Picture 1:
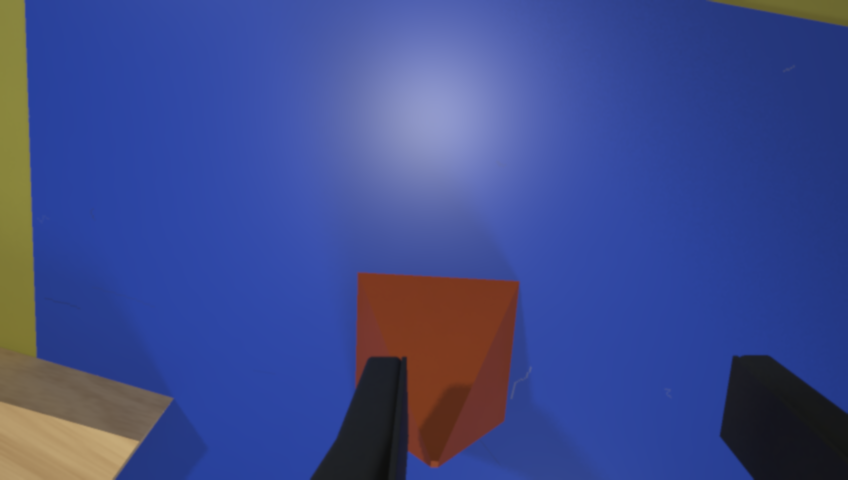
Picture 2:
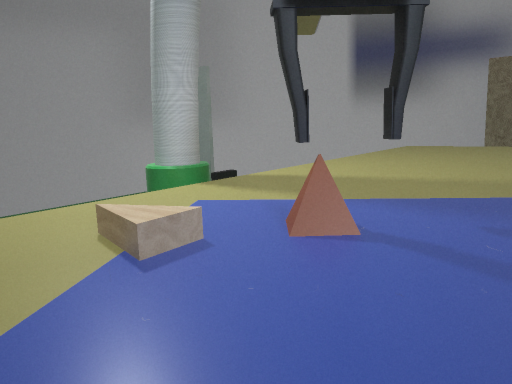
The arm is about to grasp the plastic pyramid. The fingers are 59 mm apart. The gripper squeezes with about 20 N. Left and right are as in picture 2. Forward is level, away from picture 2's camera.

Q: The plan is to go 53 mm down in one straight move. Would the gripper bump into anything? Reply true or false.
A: true
